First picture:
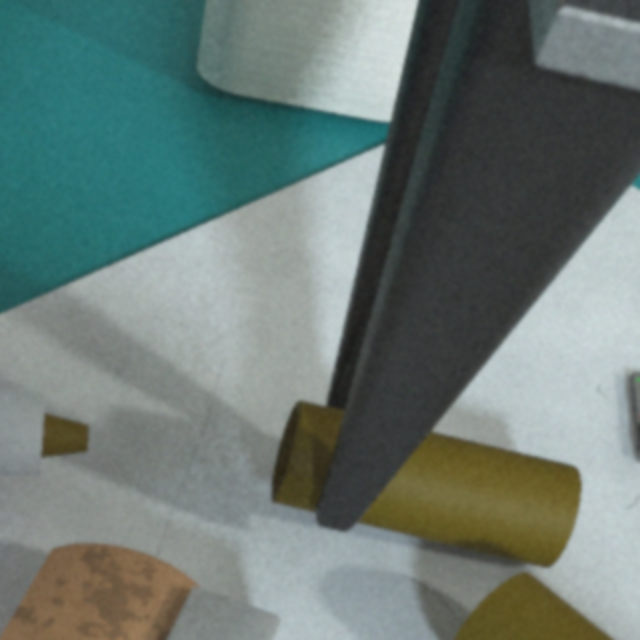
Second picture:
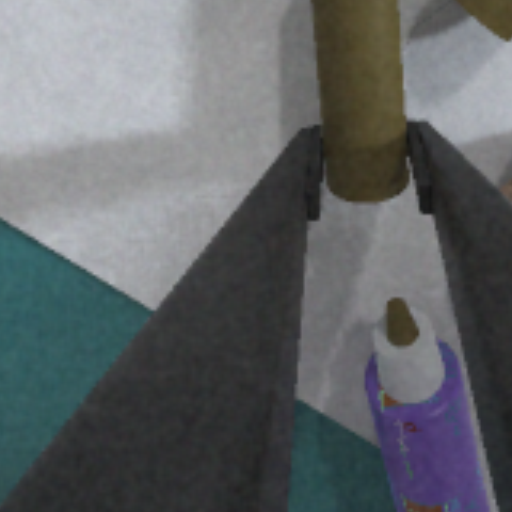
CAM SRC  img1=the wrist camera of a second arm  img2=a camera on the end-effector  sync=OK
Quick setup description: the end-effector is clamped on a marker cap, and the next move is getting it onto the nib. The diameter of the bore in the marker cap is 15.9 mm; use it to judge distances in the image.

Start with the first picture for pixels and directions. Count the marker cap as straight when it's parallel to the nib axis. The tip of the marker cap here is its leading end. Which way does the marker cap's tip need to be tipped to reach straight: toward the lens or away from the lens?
Toward the lens, by 2°.

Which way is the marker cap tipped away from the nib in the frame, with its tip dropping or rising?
rising
